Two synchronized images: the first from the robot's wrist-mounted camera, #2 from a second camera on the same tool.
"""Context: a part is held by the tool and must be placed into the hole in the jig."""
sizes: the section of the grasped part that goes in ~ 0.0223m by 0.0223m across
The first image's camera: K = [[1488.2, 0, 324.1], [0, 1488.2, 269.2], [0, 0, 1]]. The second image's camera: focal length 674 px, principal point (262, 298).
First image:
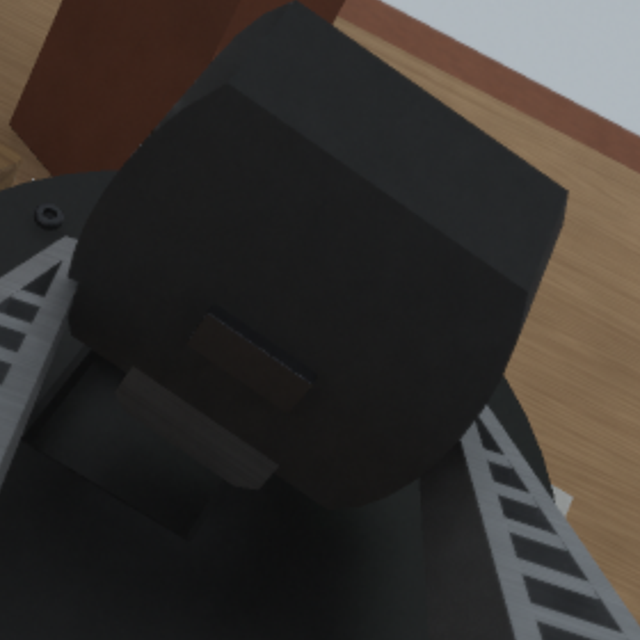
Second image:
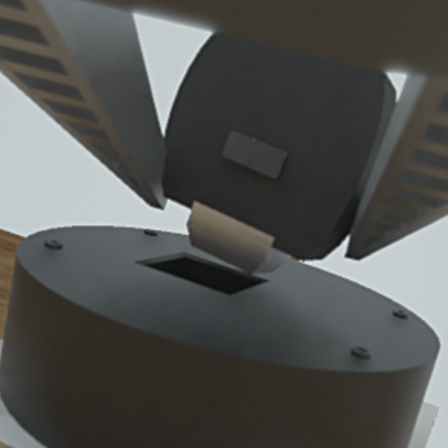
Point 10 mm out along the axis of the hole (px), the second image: (213, 234)

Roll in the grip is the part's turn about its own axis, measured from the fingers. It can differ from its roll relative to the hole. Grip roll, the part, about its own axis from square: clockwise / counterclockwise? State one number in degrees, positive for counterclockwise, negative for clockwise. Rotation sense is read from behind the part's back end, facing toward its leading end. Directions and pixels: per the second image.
-13.0
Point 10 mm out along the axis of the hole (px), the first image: (168, 377)
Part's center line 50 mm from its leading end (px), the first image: (386, 167)
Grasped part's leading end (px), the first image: (205, 407)
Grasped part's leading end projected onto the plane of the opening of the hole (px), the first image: (196, 426)
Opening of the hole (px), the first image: (150, 419)

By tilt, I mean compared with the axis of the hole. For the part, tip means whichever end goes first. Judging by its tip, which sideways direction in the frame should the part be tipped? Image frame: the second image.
Right
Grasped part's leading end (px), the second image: (233, 259)
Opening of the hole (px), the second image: (204, 271)
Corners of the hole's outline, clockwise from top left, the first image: (116, 314), (269, 404), (187, 533), (22, 434)
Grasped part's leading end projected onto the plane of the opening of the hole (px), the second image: (229, 277)
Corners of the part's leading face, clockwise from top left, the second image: (190, 245), (217, 245), (272, 272), (251, 274)
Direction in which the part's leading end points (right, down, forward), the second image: [-0.38, 0.90, 0.20]
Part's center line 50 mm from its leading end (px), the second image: (309, 72)

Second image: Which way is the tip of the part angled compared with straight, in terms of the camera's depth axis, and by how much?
Toward the camera, 2.4°

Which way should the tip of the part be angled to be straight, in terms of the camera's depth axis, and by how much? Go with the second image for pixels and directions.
Away from the camera, 2.4°

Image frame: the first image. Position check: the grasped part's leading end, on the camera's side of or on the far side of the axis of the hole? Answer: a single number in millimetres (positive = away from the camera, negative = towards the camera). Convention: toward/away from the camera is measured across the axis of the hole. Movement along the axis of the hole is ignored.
+2.0

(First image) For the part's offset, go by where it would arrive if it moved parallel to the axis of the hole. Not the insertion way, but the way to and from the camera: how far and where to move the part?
2.0 mm closer to the camera
